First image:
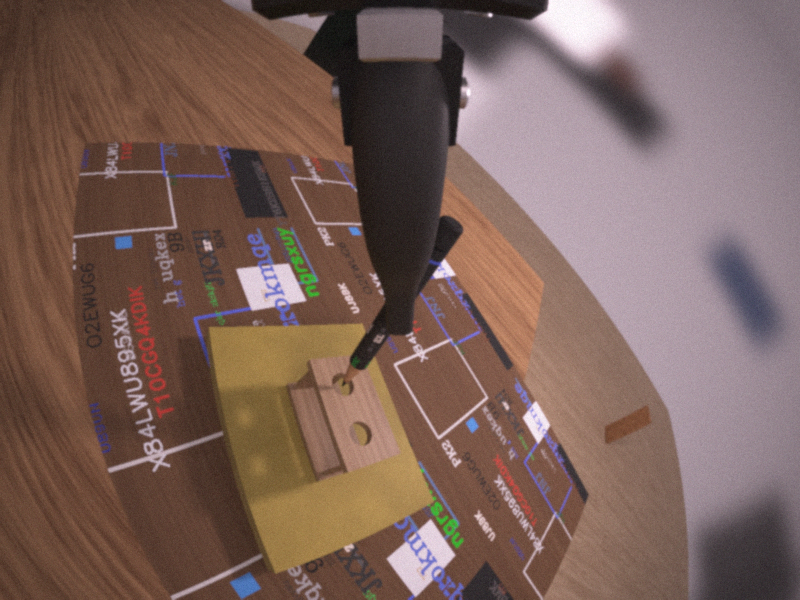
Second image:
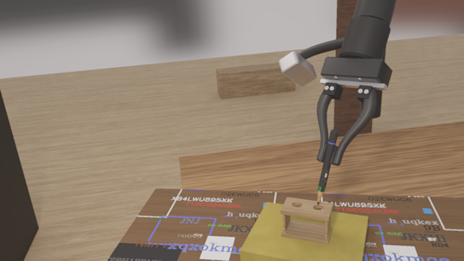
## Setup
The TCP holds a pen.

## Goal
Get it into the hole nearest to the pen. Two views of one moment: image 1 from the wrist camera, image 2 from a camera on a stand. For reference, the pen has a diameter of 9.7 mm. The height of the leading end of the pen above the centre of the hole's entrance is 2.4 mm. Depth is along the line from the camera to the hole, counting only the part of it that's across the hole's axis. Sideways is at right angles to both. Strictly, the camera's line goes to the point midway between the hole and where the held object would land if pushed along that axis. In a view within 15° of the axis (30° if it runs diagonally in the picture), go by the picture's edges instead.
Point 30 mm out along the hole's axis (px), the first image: (371, 361)
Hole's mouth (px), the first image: (343, 384)
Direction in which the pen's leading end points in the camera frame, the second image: [-0.12, 0.92, 0.37]
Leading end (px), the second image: (317, 205)
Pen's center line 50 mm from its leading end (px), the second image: (325, 171)
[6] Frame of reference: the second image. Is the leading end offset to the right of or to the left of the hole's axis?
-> Left
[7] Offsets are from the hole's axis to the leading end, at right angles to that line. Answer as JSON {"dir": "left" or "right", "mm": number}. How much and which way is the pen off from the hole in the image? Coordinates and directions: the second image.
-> {"dir": "left", "mm": 1.0}
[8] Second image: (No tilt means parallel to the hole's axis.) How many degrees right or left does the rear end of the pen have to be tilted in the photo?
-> 10° left.
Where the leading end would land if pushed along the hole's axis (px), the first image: (340, 387)
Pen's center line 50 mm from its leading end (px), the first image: (382, 326)
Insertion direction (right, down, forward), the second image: [0.07, 0.93, 0.37]
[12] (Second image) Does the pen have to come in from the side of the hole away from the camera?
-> Yes
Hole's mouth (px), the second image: (318, 207)
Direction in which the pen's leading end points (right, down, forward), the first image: [-0.46, 0.69, 0.56]
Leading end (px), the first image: (342, 385)
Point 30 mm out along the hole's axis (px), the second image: (318, 187)
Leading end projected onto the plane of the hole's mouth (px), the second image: (317, 206)
